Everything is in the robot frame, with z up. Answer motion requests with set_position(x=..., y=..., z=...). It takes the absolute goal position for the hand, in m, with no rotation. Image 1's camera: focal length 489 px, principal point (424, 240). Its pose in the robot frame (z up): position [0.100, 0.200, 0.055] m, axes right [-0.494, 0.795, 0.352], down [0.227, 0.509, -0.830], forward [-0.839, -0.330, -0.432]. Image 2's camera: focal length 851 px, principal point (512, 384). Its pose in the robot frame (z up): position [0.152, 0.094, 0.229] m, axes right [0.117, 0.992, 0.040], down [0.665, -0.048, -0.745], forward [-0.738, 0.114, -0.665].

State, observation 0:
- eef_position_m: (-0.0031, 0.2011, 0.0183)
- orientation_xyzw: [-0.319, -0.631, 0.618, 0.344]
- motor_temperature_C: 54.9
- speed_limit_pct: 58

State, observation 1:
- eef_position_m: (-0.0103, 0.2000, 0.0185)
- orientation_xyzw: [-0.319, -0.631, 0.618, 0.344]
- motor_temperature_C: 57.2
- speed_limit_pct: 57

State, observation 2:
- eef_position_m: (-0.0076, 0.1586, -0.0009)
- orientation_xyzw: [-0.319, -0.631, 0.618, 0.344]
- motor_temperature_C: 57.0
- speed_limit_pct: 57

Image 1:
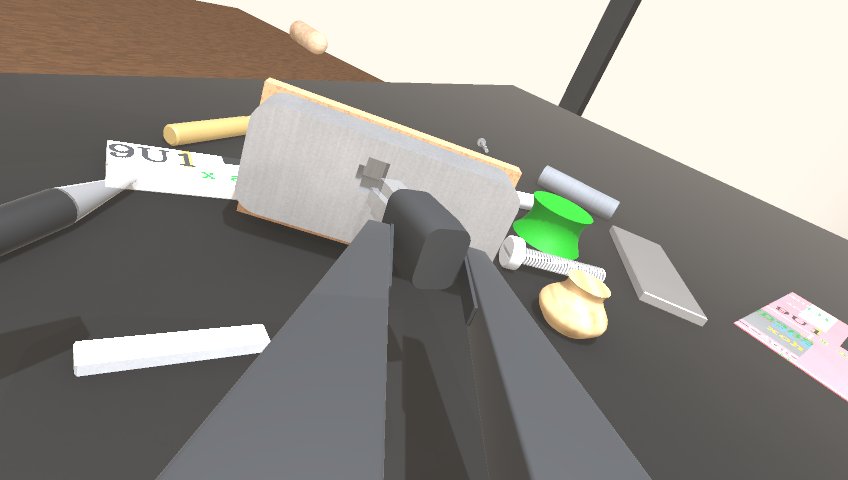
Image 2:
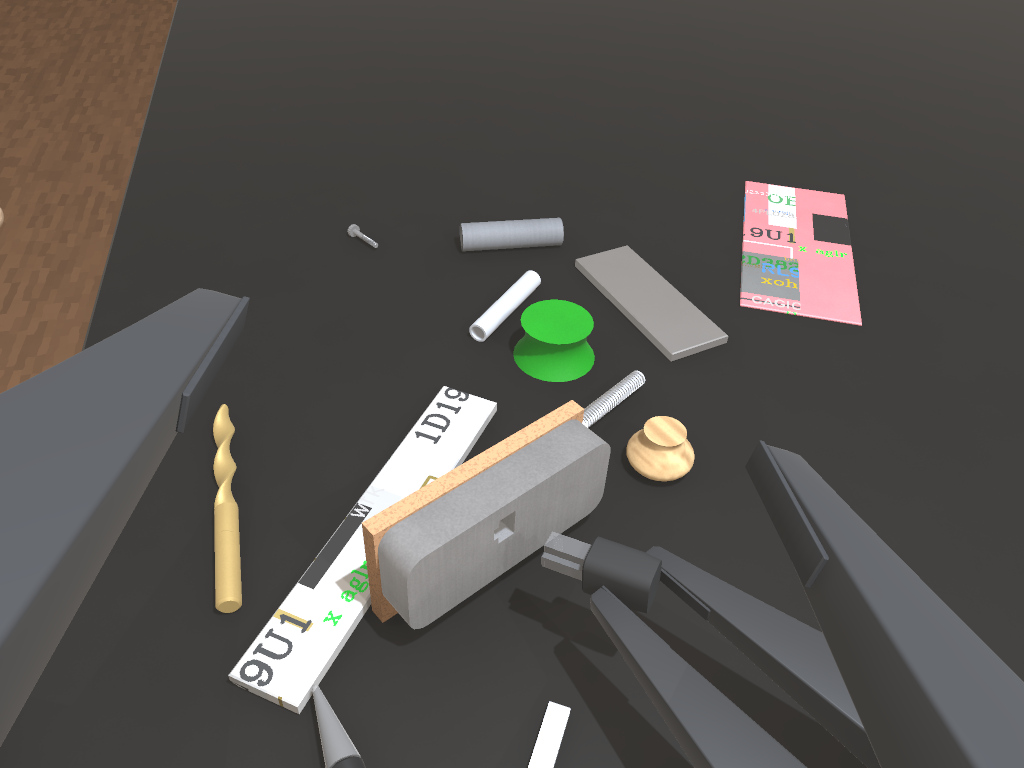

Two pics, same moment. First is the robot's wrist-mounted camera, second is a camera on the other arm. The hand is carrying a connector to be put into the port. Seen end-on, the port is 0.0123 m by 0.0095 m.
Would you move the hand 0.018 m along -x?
set_position(x=-0.0256, y=0.1586, z=-0.0009)
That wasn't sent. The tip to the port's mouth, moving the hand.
set_position(x=-0.0194, y=0.1461, z=-0.0026)
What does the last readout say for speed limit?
57%
